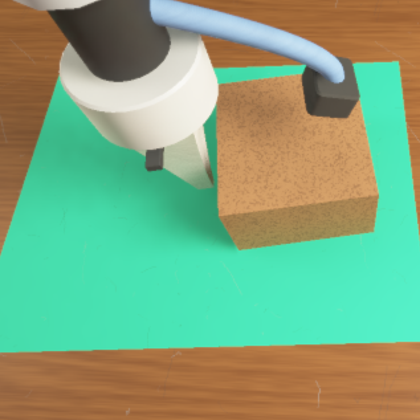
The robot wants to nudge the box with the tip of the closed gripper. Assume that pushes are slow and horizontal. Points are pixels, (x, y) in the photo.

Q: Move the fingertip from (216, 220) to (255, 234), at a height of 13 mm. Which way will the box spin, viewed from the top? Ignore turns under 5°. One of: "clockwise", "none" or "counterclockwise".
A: counterclockwise
